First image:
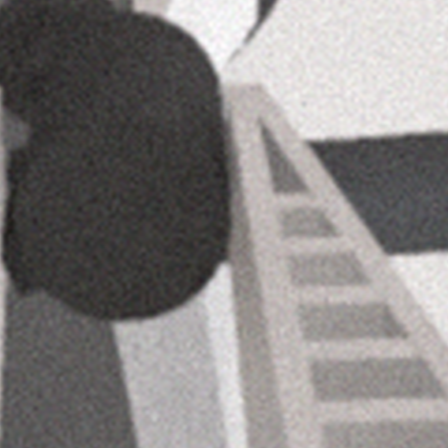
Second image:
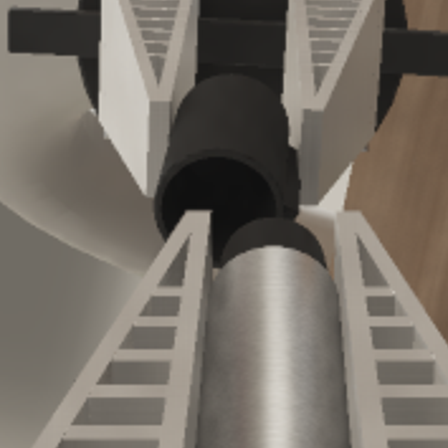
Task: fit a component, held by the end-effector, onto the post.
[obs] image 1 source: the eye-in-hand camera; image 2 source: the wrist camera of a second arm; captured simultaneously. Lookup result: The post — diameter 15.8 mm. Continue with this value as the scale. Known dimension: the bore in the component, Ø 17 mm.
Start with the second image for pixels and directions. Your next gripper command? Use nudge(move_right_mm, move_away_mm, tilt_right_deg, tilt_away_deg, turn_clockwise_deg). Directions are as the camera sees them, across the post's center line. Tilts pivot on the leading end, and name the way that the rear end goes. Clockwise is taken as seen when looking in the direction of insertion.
nudge(8.0, 0.5, -2, -2, 0)

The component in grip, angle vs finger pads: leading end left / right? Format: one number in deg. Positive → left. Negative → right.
2
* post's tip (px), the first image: (54, 86)
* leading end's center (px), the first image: (129, 100)
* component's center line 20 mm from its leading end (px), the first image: (126, 167)
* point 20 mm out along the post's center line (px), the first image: (49, 141)
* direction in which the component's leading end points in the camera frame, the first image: [0.03, -0.29, 0.96]
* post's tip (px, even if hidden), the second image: (273, 239)
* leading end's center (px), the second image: (218, 210)
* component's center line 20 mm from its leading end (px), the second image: (227, 159)
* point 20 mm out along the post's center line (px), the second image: (273, 179)
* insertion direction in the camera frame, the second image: [0.00, 0.45, -0.89]
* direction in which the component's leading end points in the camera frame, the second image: [-0.03, 0.42, -0.91]
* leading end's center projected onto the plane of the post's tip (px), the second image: (217, 233)
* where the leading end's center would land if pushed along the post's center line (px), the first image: (128, 81)
